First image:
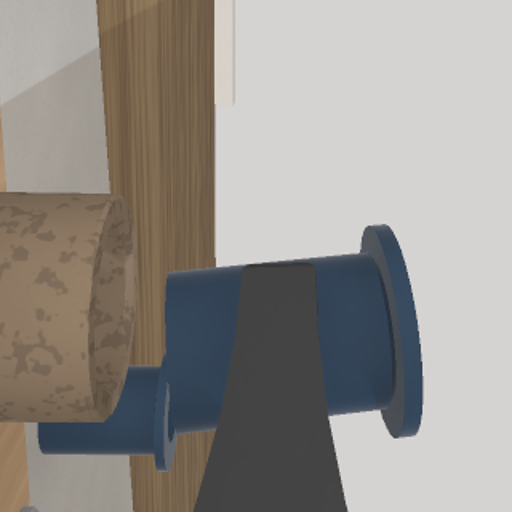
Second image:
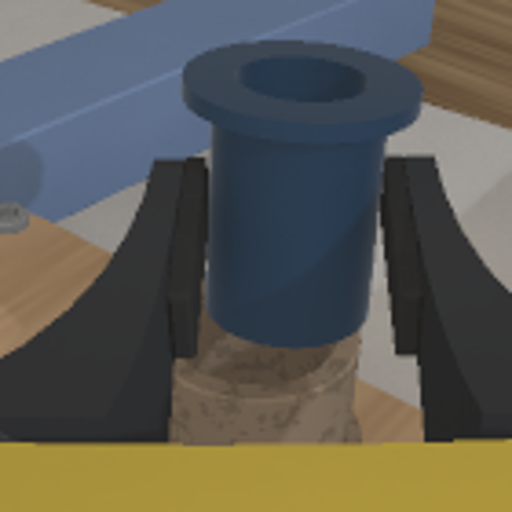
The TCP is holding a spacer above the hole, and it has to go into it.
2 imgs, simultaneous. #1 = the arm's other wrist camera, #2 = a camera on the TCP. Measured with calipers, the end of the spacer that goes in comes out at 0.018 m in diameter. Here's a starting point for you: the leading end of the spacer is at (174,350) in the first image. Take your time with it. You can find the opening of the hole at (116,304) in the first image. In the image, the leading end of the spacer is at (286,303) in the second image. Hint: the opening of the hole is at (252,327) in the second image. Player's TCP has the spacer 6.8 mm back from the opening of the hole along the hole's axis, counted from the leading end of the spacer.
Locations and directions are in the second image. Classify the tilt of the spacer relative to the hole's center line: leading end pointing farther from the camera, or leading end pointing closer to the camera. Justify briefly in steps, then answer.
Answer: Leading end at (286,303)
20 mm back along its center line: (298,135)
If it were straight, that would be at (300,146)
The difference has a component of 12.0 px farther from the camera
At about 4.89 px/mm, that's 12.0 / 4.89 = 2.5 mm
Its tail end leans asin(2.5 / 20) = 7° that way, so its leading end points closer to the camera
Answer: Closer
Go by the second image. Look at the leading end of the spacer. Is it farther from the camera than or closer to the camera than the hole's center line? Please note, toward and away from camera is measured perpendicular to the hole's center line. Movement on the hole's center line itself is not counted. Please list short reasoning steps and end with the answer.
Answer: The second image: leading end at (286,303), hole at (252,327)
The first image: leading end at (174,350), hole at (116,304)
Let g be the gap along the axis, d the offset away from the second image's camera, and s the offset to the right in the second image
s ≈ 3.7 mm
In the second image it looks 2.8 mm out along the axis: 0.78 g + 0.63 d - 0.01 s = 2.8
In the first image it looks 5.2 mm across the axis (down is positive): -0.88 d + 0.48 s = 5.2
Solving: g = 6.8 mm, d = -3.9 mm
Answer: Closer
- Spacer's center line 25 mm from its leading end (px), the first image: (385,327)
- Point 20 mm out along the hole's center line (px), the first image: (288,306)
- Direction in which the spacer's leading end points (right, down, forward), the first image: [-0.99, 0.08, -0.10]
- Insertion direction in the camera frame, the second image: [-0.07, 0.85, 0.53]
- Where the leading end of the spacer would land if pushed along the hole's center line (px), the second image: (282,351)
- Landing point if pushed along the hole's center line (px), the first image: (115,350)
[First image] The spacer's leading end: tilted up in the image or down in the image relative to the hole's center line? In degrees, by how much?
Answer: Down, 7°
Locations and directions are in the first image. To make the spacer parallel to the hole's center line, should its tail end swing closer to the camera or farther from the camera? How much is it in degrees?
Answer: Closer, 3°
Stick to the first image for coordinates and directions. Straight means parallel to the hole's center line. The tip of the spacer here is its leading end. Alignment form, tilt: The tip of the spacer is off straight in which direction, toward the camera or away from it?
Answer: The tip is off straight by 3° toward the camera.
